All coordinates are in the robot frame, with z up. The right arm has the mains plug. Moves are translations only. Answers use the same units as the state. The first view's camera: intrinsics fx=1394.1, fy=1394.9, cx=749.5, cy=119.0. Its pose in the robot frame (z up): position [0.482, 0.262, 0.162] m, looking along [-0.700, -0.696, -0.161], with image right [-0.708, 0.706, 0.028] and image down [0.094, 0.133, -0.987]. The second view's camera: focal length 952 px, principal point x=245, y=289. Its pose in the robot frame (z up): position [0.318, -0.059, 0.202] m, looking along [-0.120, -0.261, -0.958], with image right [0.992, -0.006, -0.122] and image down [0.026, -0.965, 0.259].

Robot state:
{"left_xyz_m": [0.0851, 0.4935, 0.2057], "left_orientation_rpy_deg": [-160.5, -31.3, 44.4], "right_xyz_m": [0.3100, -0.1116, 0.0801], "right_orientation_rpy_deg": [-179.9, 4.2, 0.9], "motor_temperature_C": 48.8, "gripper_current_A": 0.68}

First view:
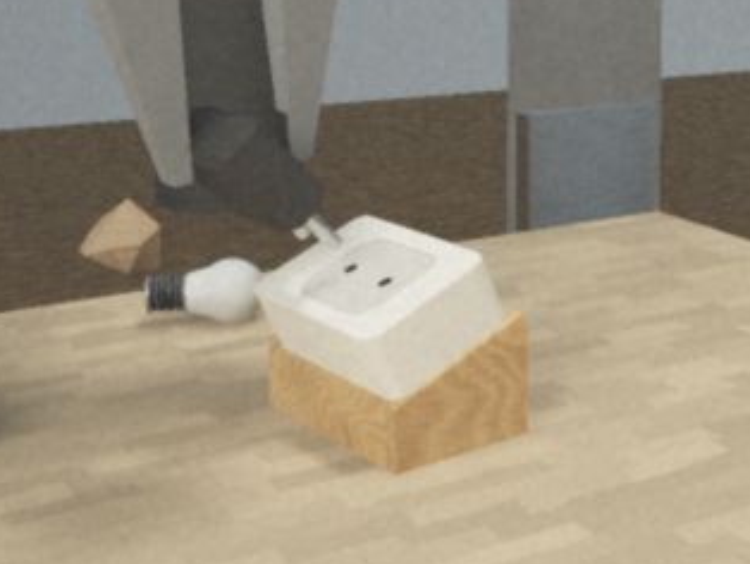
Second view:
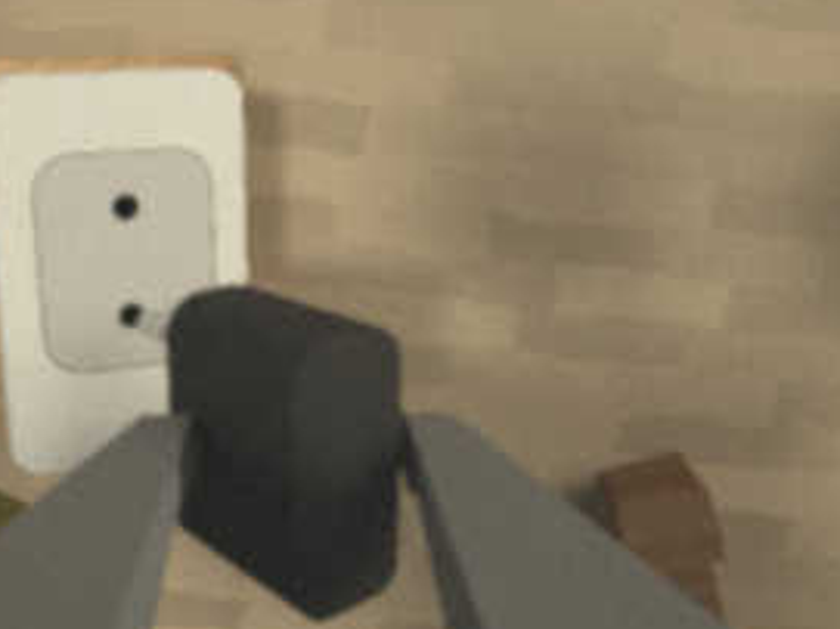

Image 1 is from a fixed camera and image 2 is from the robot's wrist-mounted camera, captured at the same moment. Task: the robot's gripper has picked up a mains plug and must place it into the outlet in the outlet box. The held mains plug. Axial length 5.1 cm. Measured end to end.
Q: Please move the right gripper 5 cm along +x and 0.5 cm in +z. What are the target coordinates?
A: [0.3600, -0.1116, 0.0851]
